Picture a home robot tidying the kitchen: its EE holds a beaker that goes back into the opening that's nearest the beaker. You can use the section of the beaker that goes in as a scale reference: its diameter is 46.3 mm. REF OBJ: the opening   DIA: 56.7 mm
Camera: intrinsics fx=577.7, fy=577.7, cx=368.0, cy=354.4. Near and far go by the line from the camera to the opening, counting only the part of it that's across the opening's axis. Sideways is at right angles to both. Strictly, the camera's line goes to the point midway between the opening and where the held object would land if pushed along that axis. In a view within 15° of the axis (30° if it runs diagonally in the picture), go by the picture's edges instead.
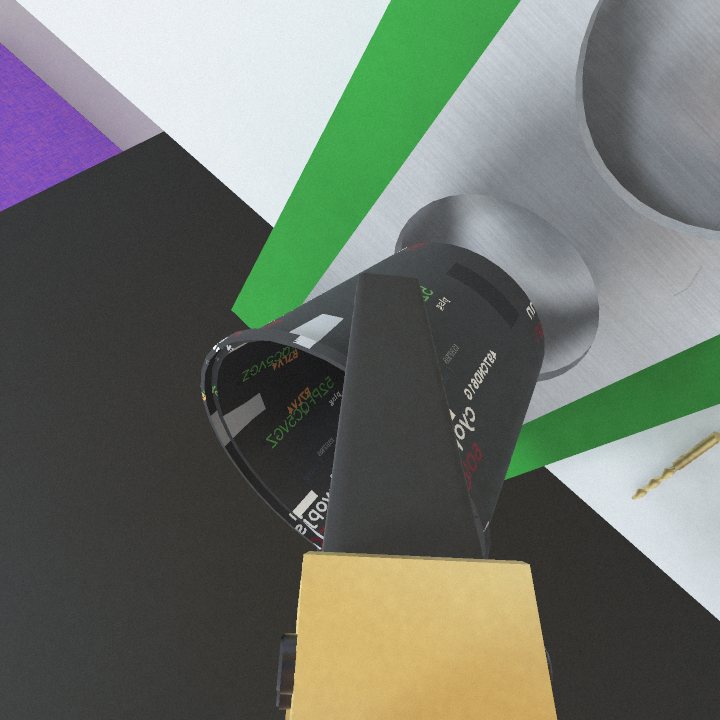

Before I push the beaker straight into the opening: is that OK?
Not yet. Tilt the beaker's back end 2° away from the camera, pivoting on its leading end. Then guide it straight in.

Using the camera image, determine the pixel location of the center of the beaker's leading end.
(452, 327)

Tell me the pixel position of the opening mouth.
(486, 297)

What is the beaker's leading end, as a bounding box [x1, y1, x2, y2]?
[374, 242, 543, 401]

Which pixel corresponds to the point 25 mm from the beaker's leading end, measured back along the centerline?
(401, 389)

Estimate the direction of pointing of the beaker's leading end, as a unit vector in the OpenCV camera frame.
[0.55, -0.57, 0.61]

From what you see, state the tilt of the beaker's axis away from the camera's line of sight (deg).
45°

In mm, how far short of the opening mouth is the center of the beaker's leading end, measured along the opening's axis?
14 mm

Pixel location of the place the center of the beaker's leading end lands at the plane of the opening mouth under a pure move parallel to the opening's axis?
(478, 297)
